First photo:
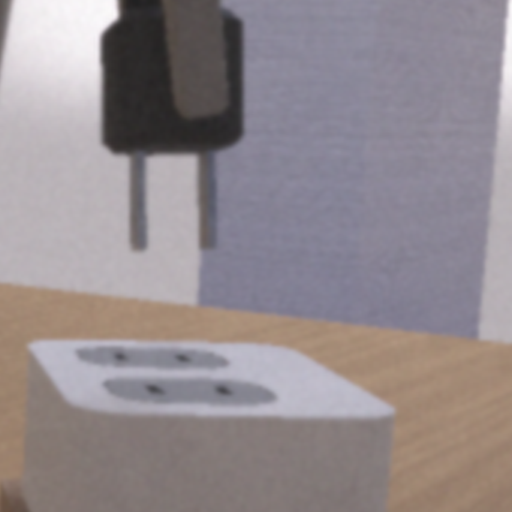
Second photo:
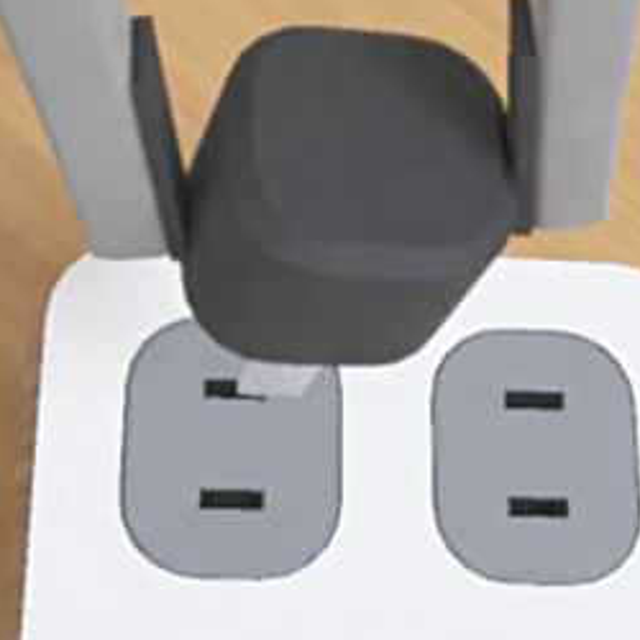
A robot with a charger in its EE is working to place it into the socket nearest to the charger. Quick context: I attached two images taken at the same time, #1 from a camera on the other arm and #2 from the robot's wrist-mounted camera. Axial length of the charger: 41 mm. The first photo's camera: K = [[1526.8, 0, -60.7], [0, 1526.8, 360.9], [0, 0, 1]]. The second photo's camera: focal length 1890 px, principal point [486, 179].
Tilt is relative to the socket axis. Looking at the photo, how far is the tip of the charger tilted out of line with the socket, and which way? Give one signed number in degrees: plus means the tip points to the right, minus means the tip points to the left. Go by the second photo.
-7.0°
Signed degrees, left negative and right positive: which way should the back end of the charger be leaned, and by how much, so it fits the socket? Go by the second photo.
-7.0°
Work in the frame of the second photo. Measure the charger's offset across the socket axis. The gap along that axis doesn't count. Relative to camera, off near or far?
Far
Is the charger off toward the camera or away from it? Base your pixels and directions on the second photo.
away
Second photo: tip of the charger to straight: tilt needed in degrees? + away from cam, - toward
+4.2°
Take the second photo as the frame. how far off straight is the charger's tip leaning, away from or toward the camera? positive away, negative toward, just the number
-4.2°
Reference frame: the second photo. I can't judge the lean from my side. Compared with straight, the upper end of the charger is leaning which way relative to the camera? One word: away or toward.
away
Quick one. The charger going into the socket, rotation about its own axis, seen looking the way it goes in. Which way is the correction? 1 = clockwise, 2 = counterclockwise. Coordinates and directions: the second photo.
1
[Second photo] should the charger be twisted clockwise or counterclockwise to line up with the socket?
clockwise
